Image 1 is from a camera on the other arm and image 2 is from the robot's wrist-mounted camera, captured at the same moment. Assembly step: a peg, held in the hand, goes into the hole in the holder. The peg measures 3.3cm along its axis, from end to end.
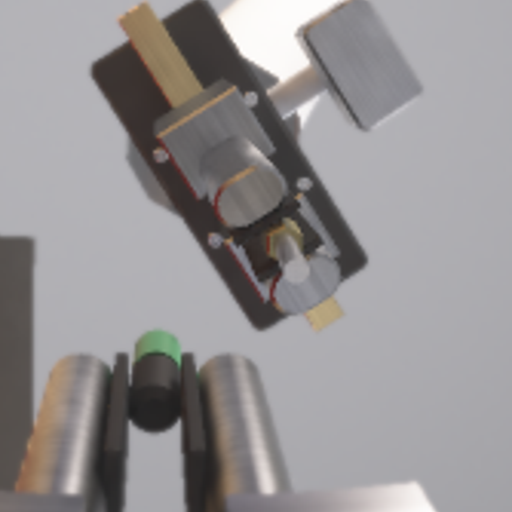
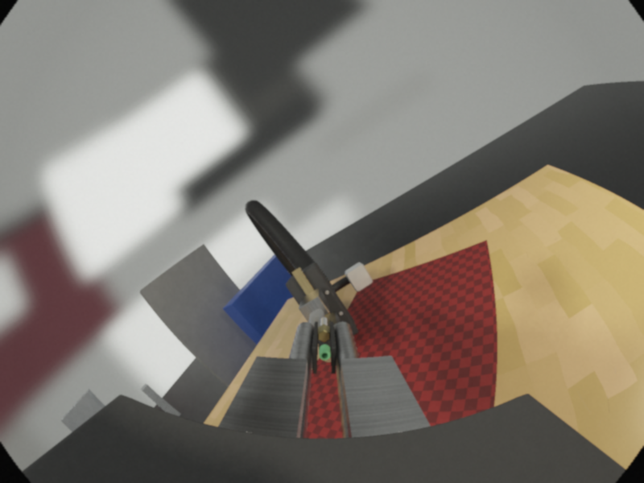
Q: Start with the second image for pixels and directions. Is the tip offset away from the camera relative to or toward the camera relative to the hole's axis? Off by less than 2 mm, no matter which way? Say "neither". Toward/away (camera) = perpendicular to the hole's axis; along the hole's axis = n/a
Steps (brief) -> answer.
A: The second image: tip at x=323, y=320, hole at x=324, y=355
The first image: tip at x=296, y=271, hole at x=157, y=350
Let g be the gap along the axis, d the offset away from the second image's camera, and s the offset to the right in the second image
s ≈ -0.5 mm
In the second image it looks -27.1 mm out along the axis: 0.45 g + 0.89 d = -27.1
In the first image it looks 16.3 mm out along the axis: 0.36 g - 0.54 d + 0.76 s = 16.3
Solving: g = 0.4 mm, d = -30.6 mm
Answer: Toward
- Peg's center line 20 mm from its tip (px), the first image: x=284, y=245
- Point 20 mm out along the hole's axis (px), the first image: x=159, y=317
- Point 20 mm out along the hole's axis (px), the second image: x=324, y=367
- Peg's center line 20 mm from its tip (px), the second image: x=324, y=329
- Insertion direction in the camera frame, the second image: [0.00, 0.04, 1.00]
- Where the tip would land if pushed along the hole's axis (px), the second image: x=323, y=320
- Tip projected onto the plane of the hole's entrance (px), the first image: x=296, y=272
